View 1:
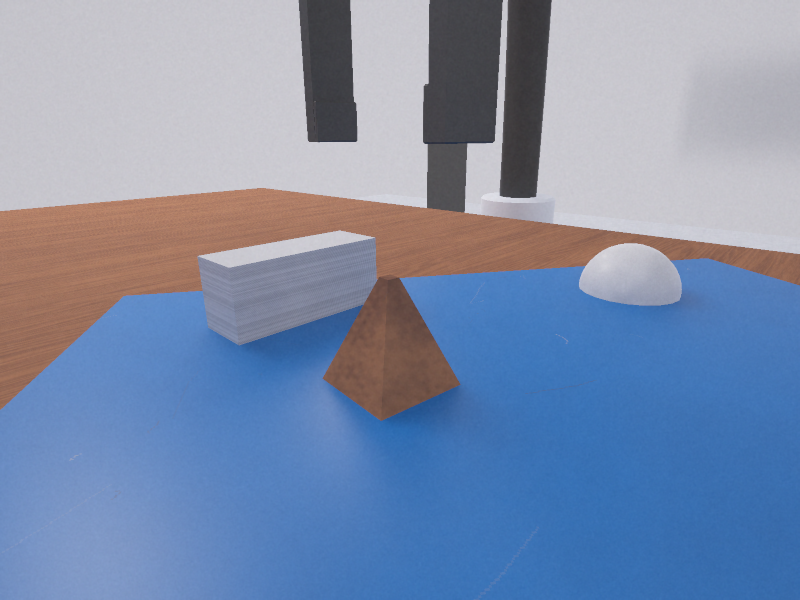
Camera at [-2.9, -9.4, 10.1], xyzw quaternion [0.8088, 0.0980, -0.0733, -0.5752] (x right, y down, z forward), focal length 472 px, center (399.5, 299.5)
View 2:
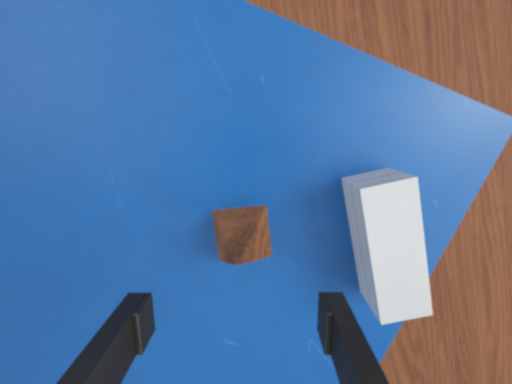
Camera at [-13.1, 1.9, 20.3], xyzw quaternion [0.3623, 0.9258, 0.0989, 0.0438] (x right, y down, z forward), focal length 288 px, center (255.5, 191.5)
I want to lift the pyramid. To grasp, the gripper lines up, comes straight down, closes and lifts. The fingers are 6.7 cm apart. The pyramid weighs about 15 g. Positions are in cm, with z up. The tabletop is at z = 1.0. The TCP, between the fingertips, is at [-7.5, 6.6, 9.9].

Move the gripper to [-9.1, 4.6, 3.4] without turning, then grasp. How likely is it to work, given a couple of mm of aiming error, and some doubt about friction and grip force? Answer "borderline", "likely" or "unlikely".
unlikely

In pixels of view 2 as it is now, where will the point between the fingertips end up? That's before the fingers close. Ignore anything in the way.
[241, 207]

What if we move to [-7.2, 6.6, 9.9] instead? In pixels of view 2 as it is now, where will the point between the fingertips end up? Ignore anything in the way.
[230, 315]

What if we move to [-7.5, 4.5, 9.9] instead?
[200, 277]

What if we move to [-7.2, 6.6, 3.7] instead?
[240, 252]

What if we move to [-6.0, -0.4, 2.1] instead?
[153, 178]

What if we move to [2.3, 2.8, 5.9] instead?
[72, 326]

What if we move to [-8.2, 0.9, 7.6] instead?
[164, 189]

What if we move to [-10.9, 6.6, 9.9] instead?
[298, 258]
